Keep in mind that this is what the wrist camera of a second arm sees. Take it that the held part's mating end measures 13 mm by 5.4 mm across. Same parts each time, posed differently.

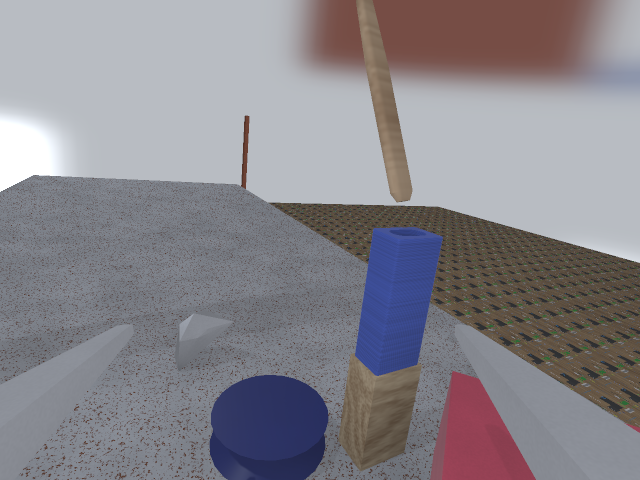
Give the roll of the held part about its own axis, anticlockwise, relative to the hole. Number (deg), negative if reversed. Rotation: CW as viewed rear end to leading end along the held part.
15.0
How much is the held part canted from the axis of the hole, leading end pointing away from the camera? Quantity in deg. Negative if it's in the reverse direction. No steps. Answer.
-10.4
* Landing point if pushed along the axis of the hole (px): (398, 229)
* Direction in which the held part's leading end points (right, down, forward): [0.19, 0.98, 0.00]

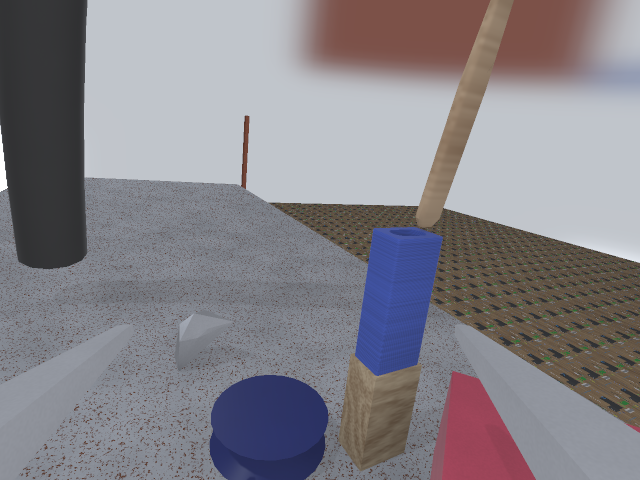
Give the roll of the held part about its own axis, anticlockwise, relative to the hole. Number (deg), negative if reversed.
1.8
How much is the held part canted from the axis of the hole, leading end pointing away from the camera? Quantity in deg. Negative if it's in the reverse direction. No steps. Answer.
8.2
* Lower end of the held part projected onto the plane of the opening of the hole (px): (423, 230)
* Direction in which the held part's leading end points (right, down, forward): [-0.19, 0.89, 0.42]

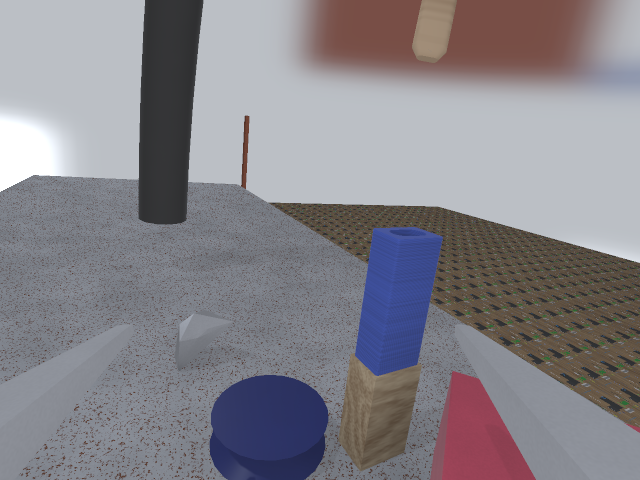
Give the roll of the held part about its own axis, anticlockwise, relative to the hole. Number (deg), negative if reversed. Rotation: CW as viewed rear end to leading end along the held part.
-34.7
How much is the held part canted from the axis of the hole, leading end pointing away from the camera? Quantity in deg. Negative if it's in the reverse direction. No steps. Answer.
-20.2
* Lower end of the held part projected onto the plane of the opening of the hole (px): (398, 233)
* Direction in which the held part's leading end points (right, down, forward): [-0.22, 0.97, -0.07]

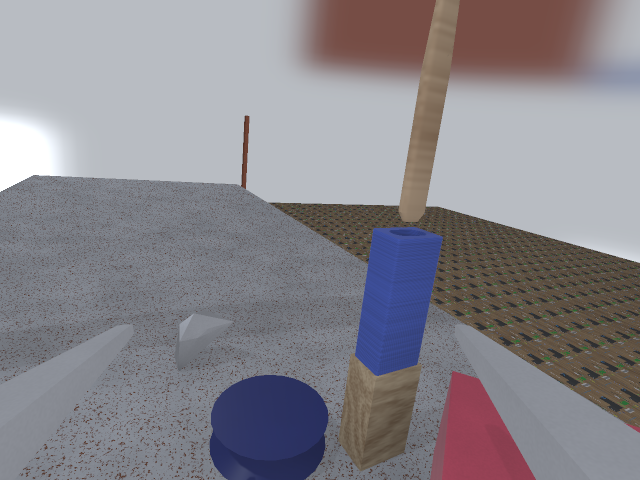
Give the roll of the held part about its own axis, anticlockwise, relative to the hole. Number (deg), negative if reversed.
0.0
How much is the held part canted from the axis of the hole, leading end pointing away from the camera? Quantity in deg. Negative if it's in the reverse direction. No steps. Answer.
0.0
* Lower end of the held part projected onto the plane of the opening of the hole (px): (407, 232)
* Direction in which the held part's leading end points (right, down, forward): [-0.10, 0.96, 0.26]

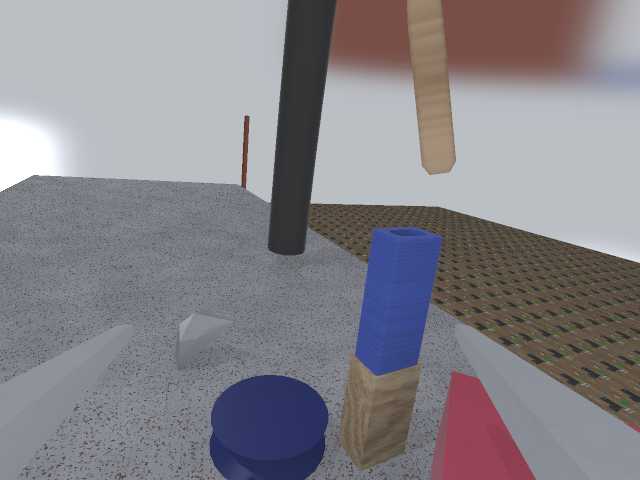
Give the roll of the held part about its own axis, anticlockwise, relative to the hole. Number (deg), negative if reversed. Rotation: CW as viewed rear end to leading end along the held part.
-42.6
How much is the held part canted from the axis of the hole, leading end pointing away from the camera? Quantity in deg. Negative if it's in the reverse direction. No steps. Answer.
-5.7
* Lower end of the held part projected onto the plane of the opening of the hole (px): (427, 237)
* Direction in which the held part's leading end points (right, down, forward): [0.13, 0.99, 0.09]

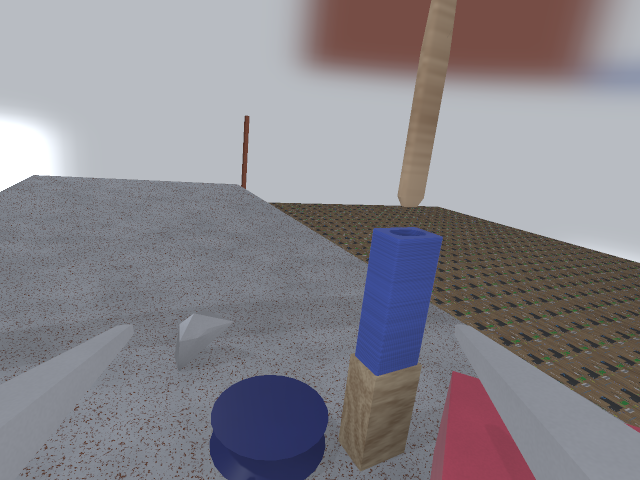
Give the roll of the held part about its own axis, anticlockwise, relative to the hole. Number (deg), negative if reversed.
0.0
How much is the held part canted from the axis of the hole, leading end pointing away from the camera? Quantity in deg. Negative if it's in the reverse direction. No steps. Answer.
0.0
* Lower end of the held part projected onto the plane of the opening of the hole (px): (404, 232)
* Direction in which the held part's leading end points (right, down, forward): [-0.10, 0.96, 0.26]

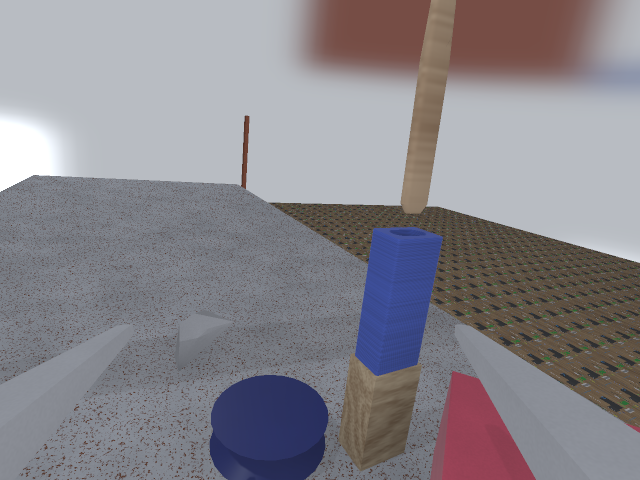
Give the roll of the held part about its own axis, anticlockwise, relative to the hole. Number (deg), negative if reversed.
-3.6
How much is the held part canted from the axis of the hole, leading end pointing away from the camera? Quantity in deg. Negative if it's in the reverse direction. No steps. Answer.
1.1
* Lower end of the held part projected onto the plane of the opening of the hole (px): (409, 231)
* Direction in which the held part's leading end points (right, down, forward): [-0.07, 0.96, 0.27]

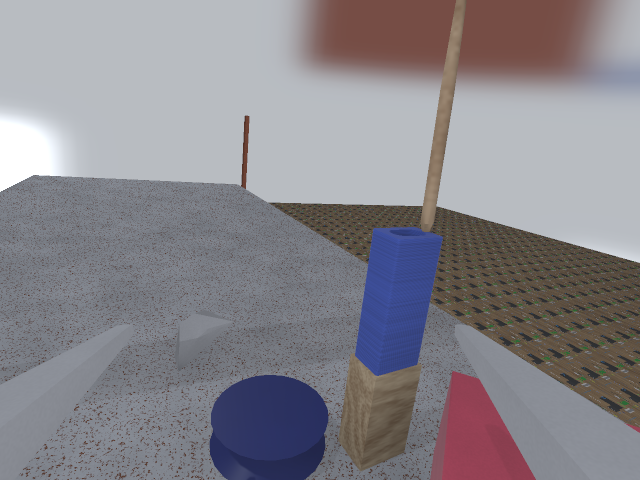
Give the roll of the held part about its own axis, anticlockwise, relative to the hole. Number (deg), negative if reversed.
40.3
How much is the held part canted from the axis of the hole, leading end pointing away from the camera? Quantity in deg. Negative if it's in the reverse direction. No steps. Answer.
-1.6
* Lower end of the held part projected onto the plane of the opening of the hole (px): (425, 231)
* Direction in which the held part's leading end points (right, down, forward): [-0.08, 0.97, 0.23]
